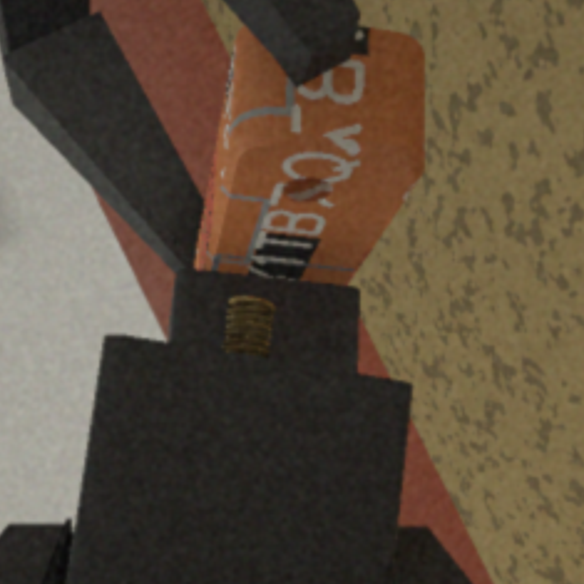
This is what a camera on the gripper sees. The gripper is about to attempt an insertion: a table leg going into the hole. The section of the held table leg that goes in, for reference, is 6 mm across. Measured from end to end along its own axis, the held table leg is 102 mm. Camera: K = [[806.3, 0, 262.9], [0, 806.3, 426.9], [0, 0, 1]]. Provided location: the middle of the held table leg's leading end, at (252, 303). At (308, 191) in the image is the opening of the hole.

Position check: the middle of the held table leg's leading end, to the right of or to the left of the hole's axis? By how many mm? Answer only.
Left, 6.6 mm

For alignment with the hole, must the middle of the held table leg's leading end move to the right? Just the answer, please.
Yes

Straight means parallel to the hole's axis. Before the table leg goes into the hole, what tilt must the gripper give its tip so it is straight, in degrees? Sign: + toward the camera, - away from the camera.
-5°

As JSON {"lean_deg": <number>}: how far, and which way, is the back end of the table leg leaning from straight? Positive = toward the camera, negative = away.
{"lean_deg": -5}

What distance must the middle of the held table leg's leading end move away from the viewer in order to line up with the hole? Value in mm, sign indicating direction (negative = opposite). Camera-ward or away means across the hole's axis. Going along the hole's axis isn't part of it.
+7.4

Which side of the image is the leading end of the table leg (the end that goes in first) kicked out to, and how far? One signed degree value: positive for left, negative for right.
-4°
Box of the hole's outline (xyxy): [283, 178, 332, 203]
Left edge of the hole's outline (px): (283, 190)
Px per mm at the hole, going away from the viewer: 3.7
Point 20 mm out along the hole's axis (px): (302, 328)
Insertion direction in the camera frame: [0.05, -0.97, 0.22]
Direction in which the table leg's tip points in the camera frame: [0.12, -0.98, 0.13]
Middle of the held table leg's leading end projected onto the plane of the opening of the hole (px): (259, 160)
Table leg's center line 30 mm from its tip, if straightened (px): (239, 548)
